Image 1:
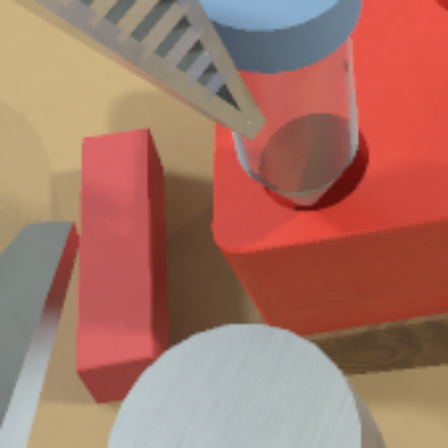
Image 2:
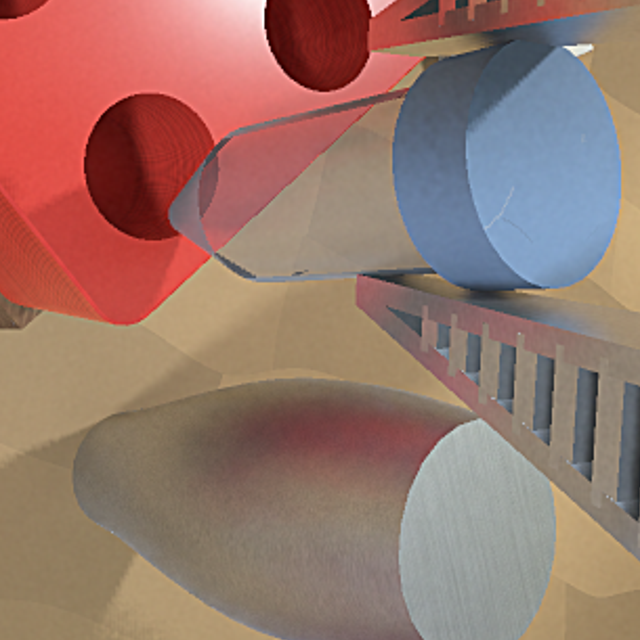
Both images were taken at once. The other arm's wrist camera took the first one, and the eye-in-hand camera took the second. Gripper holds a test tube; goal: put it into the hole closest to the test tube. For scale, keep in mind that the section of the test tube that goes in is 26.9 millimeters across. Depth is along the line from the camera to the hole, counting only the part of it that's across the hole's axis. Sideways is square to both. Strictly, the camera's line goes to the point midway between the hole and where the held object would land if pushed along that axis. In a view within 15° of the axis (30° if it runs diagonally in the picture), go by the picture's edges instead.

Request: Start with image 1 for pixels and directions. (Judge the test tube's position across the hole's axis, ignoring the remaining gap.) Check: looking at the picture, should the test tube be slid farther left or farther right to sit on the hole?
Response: Farther right

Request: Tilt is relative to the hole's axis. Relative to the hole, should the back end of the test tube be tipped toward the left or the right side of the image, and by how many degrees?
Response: Toward the left side, 7.3 degrees

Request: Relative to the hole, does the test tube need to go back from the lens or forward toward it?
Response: Back from the lens, 9 mm.
